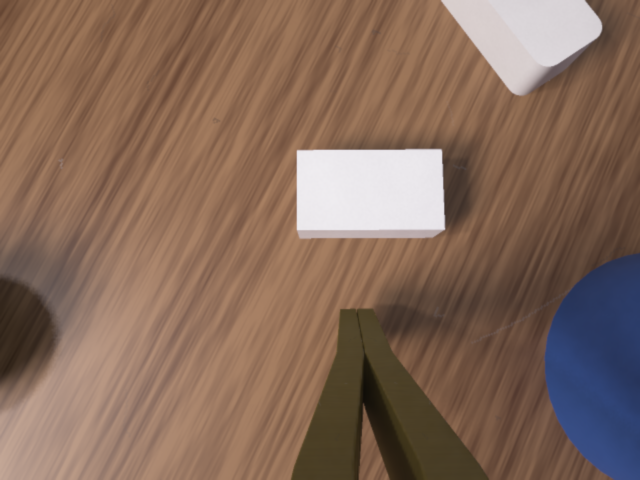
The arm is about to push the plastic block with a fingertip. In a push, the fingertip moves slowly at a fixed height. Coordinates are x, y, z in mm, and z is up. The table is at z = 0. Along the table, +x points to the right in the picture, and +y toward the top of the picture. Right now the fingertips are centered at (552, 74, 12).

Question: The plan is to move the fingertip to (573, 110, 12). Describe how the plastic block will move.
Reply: It slides, and turns counterclockwise by about 25° (seen from above).
